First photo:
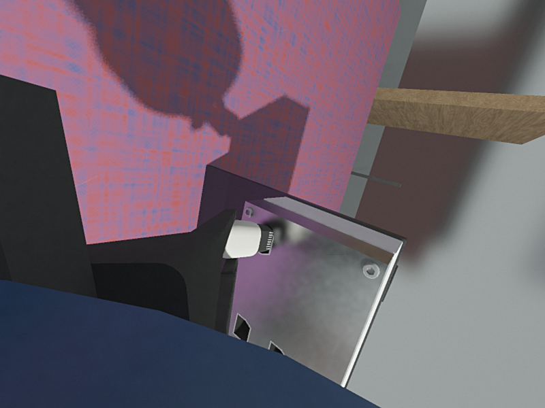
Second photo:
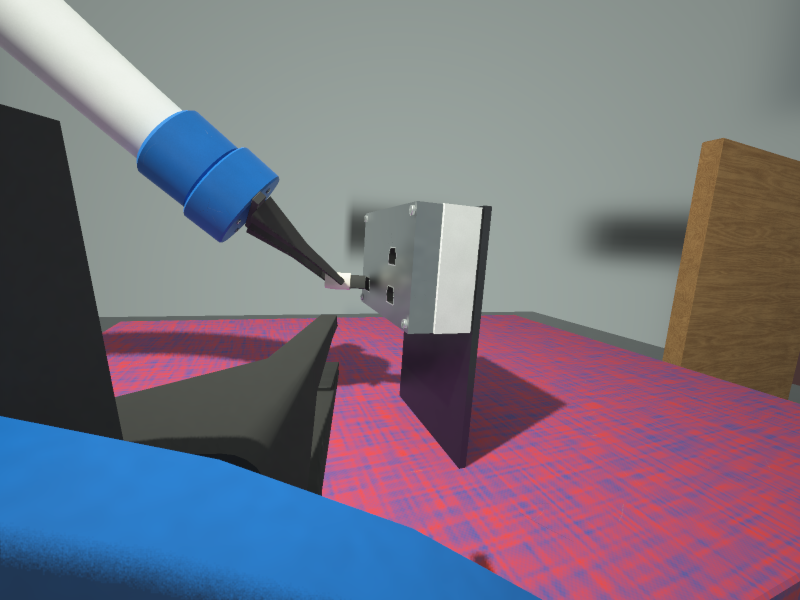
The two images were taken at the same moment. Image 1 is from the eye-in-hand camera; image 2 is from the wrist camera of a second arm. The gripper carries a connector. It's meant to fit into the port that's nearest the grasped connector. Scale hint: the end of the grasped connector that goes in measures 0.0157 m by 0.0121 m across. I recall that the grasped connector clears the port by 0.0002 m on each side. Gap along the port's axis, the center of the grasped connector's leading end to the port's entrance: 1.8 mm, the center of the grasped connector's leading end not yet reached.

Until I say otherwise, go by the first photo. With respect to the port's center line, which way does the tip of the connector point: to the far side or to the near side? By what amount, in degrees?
far side, 7.4 degrees
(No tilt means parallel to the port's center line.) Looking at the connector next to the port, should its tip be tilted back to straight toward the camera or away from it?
Its tip should be tilted back toward the camera.
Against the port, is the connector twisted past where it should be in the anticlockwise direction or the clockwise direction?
anticlockwise
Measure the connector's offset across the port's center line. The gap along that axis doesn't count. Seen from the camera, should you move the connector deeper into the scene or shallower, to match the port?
Deeper
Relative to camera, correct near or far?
Far
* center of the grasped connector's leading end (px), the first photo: [263, 238]
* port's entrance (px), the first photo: [262, 240]
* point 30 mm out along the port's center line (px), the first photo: [225, 253]
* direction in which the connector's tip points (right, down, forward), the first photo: [0.51, 0.13, 0.85]
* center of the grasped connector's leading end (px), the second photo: [365, 282]
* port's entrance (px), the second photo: [367, 283]
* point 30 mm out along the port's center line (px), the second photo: [336, 283]
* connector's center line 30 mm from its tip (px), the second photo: [333, 280]
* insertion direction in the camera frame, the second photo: [0.94, 0.01, 0.35]
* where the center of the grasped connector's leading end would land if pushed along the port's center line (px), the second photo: [366, 282]
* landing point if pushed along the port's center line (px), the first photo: [265, 237]
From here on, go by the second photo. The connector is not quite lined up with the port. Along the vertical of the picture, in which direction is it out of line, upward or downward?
Upward
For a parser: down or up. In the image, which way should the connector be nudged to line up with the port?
down
